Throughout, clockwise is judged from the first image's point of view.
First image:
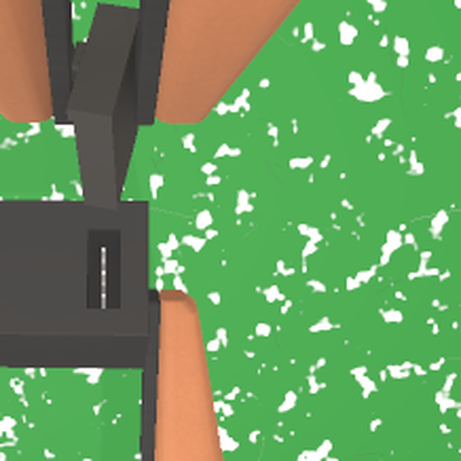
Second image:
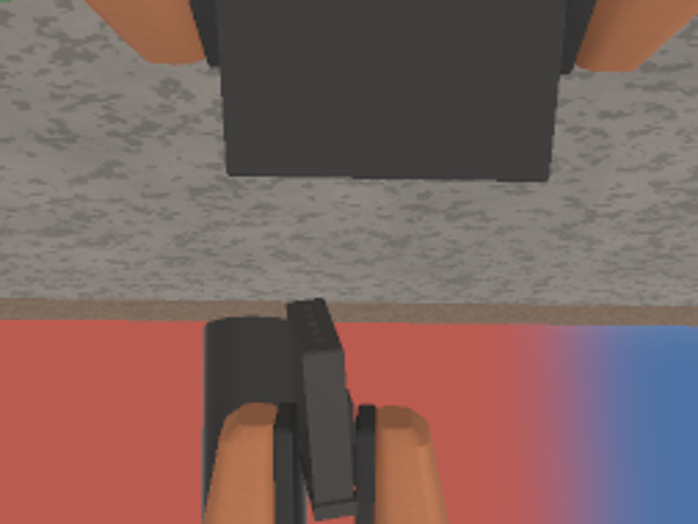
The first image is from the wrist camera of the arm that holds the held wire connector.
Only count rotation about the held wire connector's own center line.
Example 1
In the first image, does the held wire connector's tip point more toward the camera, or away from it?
Away
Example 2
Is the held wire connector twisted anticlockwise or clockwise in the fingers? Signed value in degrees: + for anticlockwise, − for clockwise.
-13
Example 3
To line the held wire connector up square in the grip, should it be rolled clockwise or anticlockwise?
Anticlockwise
